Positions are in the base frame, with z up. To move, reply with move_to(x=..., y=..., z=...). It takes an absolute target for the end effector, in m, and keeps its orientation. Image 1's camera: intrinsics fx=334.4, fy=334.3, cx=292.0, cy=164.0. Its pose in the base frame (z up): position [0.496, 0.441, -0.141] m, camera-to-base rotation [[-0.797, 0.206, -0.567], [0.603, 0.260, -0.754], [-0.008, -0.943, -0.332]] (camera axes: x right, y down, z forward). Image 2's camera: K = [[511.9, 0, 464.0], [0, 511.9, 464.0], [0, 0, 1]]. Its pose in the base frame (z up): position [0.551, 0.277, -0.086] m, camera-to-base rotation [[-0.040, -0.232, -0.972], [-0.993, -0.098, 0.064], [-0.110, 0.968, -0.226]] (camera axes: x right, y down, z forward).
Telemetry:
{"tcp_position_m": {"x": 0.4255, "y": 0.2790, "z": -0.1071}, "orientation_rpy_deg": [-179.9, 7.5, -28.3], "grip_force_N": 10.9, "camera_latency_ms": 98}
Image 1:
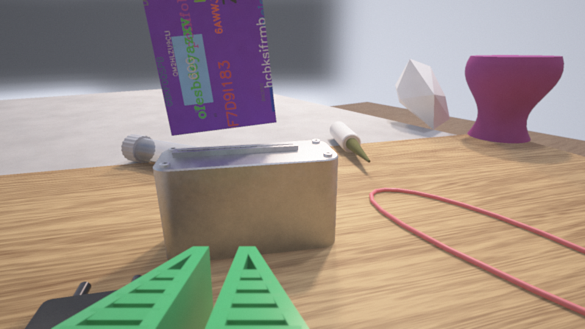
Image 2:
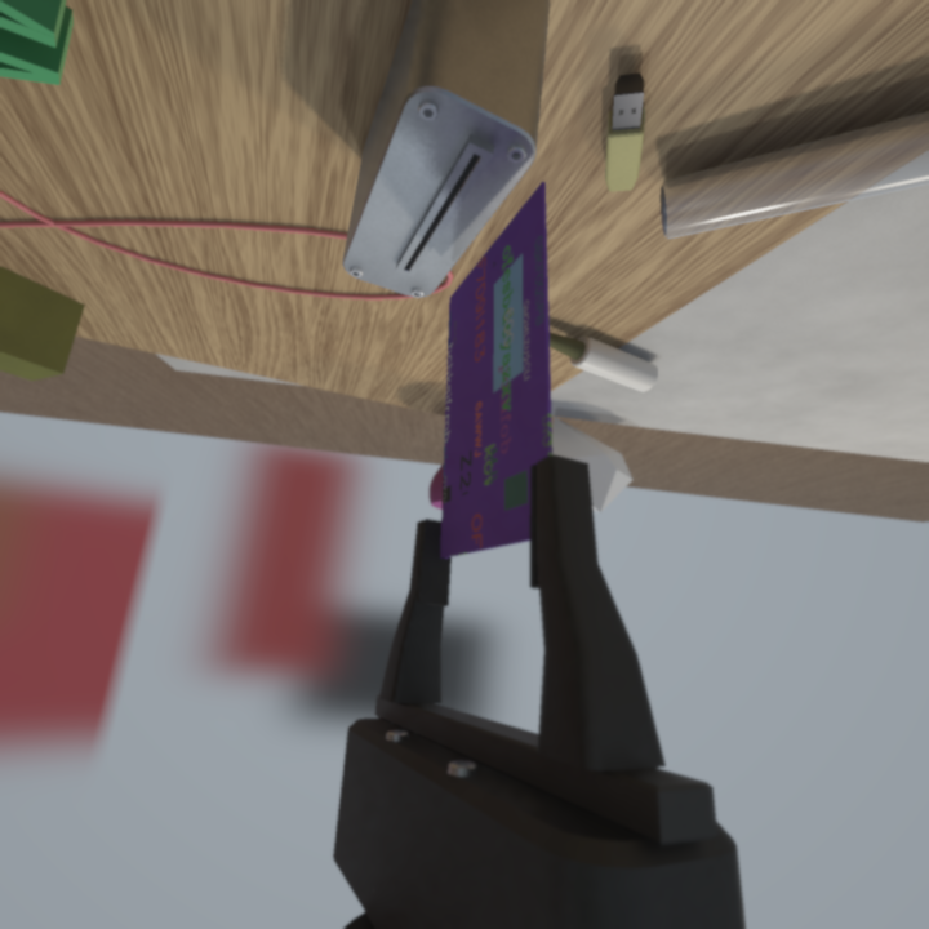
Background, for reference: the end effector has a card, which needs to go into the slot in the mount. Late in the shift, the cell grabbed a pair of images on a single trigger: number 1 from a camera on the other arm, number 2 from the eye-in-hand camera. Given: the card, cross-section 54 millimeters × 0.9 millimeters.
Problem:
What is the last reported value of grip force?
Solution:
10.9 N
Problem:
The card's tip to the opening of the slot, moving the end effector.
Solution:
move_to(x=0.4277, y=0.2952, z=-0.1127)
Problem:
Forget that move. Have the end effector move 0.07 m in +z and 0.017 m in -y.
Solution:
move_to(x=0.4255, y=0.2620, z=-0.0371)
